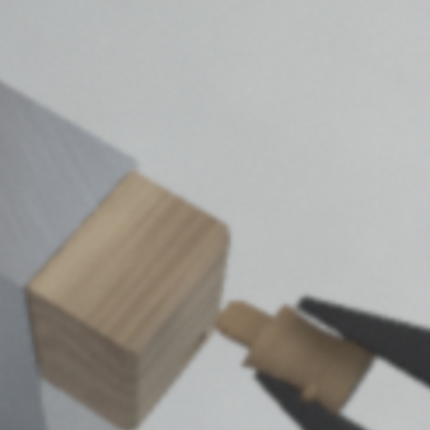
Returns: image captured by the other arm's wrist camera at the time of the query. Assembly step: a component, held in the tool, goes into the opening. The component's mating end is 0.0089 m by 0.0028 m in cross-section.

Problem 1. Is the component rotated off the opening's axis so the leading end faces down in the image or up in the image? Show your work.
Leading end at (222, 312)
30 mm back along its center line: (346, 376)
If it were straight, that would be at (342, 386)
The difference has a component of 9.7 px up in the image
At about 4.94 px/mm, that's 9.7 / 4.94 = 2.0 mm
Its back end leans asin(2.0 / 30) = 4° that way, so its leading end points down in the image
Answer: down
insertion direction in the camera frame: [-0.81, -0.54, 0.22]
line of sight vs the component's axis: 71°
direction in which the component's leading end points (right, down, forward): [-0.82, -0.48, 0.31]
